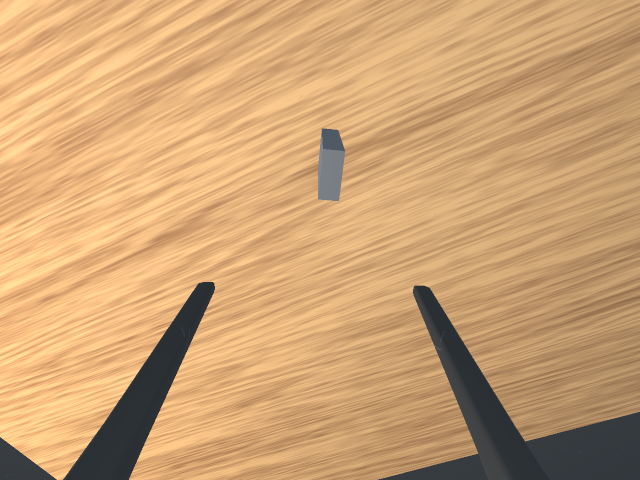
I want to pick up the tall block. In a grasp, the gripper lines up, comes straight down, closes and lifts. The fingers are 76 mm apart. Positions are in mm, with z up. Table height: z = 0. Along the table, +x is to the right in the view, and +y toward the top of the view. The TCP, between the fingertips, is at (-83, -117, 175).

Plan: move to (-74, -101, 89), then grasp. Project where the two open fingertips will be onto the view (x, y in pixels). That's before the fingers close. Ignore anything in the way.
(265, 180) and (394, 182)

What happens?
The fingers miss it, and close on air.
